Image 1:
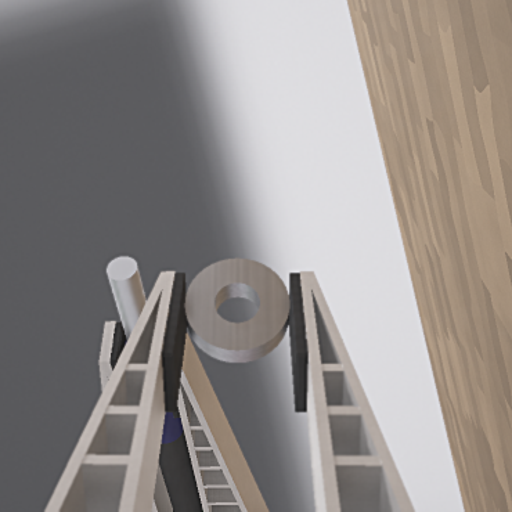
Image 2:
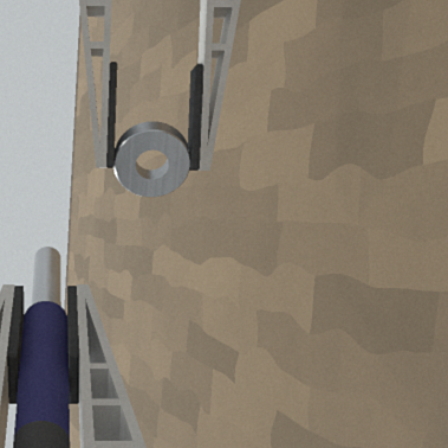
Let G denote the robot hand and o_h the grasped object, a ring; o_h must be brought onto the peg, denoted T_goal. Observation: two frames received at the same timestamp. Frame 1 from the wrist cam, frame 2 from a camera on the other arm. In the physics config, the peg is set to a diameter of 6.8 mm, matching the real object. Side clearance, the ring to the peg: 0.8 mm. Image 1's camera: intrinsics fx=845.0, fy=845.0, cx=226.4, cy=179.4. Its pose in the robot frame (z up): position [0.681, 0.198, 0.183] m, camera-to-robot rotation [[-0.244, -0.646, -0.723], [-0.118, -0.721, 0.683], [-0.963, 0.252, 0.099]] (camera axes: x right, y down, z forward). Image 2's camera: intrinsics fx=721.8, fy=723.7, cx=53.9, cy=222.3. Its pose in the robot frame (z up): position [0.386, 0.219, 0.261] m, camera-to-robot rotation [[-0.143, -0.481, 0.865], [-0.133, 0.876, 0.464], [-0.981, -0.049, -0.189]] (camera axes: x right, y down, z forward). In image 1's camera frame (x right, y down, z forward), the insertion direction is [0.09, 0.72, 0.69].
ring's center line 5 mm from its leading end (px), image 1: (237, 303)
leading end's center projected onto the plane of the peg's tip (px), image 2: (156, 179)
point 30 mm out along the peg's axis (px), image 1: (94, 168)

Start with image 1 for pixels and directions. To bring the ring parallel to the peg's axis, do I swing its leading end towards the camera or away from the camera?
towards

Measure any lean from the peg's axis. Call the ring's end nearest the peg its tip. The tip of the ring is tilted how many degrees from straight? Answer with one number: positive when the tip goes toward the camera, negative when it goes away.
-9°
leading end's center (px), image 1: (237, 316)
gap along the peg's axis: 9.9 mm
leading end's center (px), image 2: (152, 165)

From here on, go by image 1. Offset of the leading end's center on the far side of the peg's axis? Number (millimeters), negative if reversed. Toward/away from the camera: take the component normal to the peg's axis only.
-27.1

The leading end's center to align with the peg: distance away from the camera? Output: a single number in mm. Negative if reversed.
27.1
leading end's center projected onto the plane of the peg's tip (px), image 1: (242, 346)
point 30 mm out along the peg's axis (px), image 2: (49, 210)

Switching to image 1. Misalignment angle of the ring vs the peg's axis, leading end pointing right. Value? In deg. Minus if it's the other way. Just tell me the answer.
-2
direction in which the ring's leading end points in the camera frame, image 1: [0.03, 0.62, 0.79]
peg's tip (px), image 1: (121, 268)
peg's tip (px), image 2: (47, 258)
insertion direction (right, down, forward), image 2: [-0.01, 0.42, -0.91]

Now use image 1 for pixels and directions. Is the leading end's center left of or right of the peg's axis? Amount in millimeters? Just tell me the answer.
20.8 mm right
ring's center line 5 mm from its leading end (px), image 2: (151, 155)

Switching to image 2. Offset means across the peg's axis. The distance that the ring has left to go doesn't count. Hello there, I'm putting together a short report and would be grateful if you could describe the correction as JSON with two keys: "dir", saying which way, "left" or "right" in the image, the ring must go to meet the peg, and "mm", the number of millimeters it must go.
{"dir": "left", "mm": 29.2}
